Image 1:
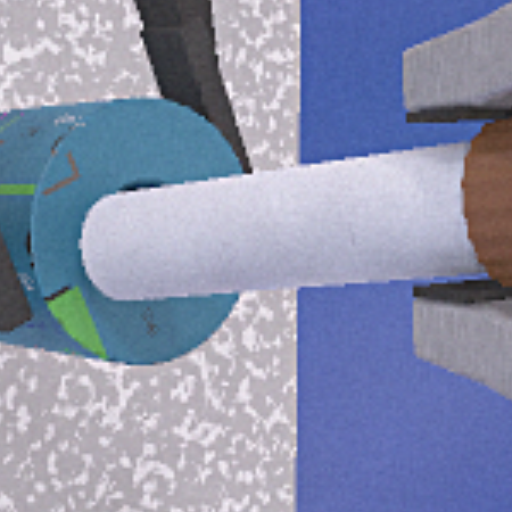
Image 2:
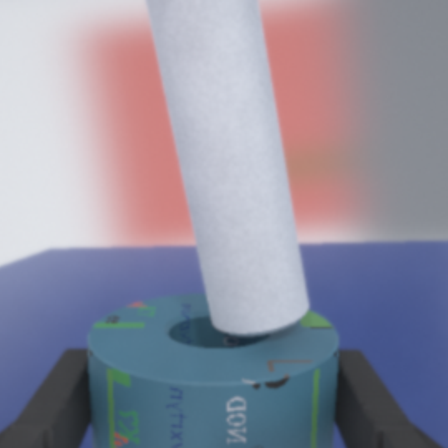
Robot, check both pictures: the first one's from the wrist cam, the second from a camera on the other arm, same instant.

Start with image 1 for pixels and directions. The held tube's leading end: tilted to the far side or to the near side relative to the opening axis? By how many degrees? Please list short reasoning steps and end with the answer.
If it were straight, the held tube would be seen about 33° from end-on
It's seen about 43° from end-on
Its rear end leans 43 - 33 = 10° to the far side, so its leading end points to the near side
Final answer: 10 degrees to the near side
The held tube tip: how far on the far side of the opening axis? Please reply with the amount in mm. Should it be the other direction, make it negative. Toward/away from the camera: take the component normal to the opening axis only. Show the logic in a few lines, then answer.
Image 1: leading end at (118, 247), opening at (148, 237)
Image 2: leading end at (261, 317), opening at (218, 327)
Let g be the gap along the axis, d the offset away from image 1's camera, and s the offset downward in image 1
s ≈ 2.0 mm
In image 1 it looks -5.3 mm out along the axis: 0.56 g + 0.83 d - 0.01 s = -5.3
In image 2 it looks 2.1 mm out along the axis: 0.94 g + 0.16 d + 0.31 s = 2.1
Solving: g = 3.0 mm, d = -8.4 mm
Final answer: -8.4
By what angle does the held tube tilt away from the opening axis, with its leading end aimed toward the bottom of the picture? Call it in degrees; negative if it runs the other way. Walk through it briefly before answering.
Leading end at (118, 247)
50 mm back along its center line: (338, 222)
If it were straight, that would be at (301, 257)
The difference has a component of 36.3 px toward the top of the picture
At about 6.56 px/mm, that's 36.3 / 6.56 = 5.5 mm
Its rear end leans asin(5.5 / 50) = 6° that way, so its leading end points toward the bottom of the picture
Final answer: 6
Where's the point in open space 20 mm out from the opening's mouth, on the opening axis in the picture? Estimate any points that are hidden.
(214, 240)
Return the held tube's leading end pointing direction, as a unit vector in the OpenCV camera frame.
[-0.78, 0.09, 0.62]
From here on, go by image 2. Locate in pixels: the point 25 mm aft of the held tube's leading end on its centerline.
(237, 194)
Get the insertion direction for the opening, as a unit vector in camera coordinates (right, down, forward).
[0.00, 0.97, 0.23]
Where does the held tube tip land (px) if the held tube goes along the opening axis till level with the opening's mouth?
(260, 332)
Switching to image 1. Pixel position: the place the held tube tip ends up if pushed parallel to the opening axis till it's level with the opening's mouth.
(109, 247)
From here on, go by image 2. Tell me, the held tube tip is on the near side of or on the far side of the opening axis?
Near side
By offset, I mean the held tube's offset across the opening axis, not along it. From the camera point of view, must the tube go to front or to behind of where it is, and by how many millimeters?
To behind, 1.9 mm
